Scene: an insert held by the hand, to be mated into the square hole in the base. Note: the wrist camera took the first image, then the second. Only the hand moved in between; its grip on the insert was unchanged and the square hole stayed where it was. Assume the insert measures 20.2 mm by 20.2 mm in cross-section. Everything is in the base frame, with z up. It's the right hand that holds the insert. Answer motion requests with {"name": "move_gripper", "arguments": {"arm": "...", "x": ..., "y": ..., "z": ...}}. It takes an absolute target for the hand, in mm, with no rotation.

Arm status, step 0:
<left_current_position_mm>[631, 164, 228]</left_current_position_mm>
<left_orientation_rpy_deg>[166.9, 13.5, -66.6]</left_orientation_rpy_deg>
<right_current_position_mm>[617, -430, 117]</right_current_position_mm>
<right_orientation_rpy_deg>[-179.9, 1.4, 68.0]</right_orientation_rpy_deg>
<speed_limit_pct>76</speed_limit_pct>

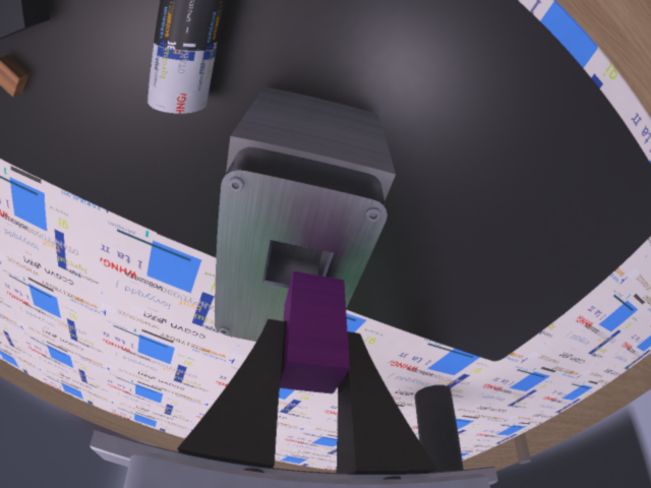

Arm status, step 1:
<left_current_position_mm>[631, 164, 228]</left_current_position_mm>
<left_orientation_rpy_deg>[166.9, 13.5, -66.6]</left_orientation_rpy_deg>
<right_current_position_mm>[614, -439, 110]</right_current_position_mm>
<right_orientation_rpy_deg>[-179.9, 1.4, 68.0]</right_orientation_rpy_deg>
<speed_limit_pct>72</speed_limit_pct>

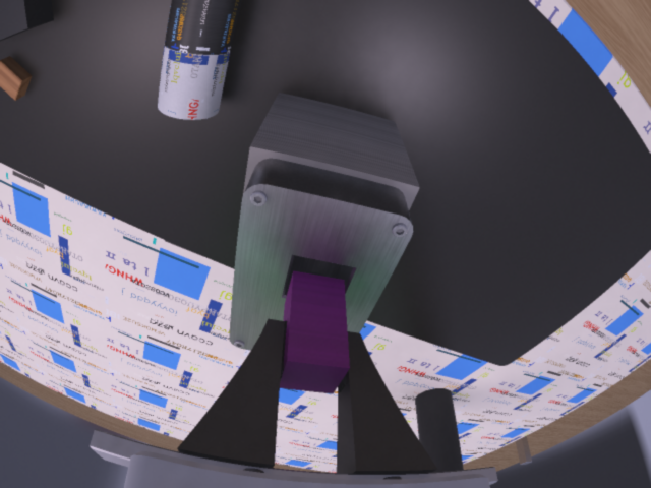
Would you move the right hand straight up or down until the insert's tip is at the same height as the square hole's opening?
{"name": "move_gripper", "arguments": {"arm": "right", "x": 614, "y": -439, "z": 109}}

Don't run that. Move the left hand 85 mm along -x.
{"name": "move_gripper", "arguments": {"arm": "left", "x": 546, "y": 164, "z": 228}}
